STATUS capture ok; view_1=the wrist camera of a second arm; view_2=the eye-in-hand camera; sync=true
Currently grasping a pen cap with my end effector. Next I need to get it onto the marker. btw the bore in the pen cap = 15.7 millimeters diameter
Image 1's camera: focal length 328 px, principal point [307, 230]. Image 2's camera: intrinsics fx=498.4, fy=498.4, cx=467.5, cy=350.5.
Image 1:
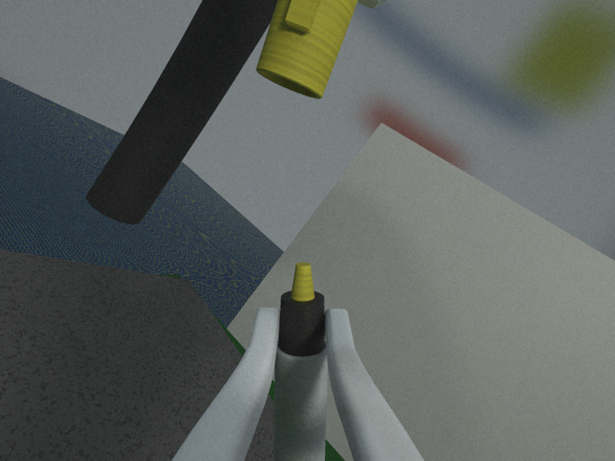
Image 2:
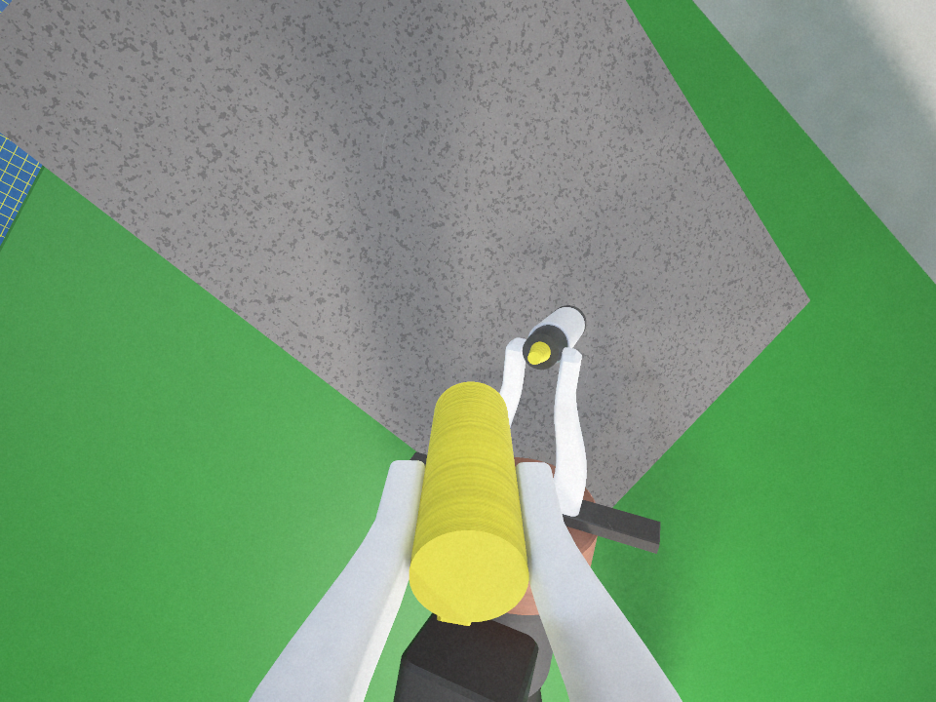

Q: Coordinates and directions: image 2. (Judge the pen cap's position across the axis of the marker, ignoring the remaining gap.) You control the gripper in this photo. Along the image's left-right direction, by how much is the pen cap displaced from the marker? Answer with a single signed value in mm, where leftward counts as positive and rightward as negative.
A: +5.3 mm
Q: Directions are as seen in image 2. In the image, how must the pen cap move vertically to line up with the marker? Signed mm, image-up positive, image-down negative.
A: +3.8 mm
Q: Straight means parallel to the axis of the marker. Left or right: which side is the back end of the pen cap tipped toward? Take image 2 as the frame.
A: Right
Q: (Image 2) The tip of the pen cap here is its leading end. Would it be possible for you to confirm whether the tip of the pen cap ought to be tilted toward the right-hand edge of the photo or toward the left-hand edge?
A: It ought to be tilted toward the right-hand edge.
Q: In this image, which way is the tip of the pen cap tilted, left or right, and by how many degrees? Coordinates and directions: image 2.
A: Left, 19 degrees
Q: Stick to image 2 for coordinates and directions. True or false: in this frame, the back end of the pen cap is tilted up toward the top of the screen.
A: False
